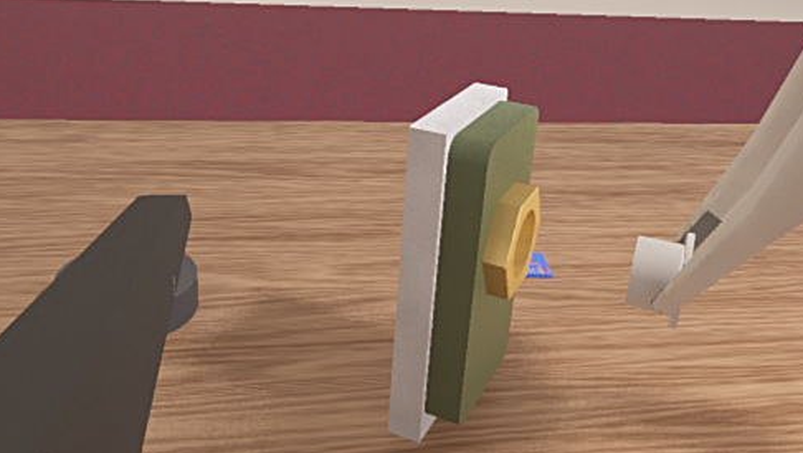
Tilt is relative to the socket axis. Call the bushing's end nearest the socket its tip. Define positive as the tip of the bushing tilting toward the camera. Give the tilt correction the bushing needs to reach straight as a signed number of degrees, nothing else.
-4
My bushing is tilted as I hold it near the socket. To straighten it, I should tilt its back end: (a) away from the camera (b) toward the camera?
b
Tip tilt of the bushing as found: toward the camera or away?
As found, the tip is tilted 4° toward the camera.
